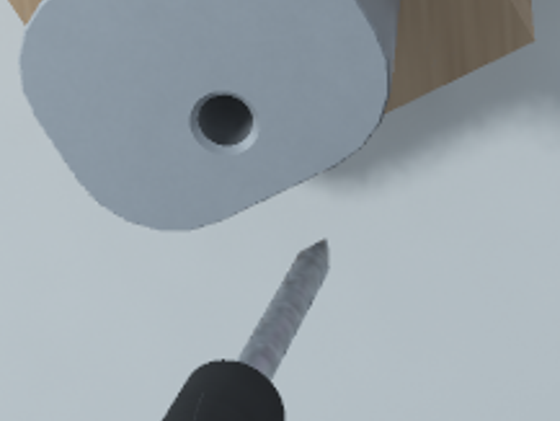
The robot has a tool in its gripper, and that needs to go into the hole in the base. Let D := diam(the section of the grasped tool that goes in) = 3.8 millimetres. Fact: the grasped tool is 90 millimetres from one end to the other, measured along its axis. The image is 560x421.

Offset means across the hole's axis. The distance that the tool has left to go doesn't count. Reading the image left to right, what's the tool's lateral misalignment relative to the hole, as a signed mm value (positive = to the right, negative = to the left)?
+14 mm
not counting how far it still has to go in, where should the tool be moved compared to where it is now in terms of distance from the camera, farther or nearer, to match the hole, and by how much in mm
nearer, 10 mm
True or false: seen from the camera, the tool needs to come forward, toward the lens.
True
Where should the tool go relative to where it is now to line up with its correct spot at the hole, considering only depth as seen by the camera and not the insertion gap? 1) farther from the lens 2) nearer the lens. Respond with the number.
2
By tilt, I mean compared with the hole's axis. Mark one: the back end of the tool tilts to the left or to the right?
left
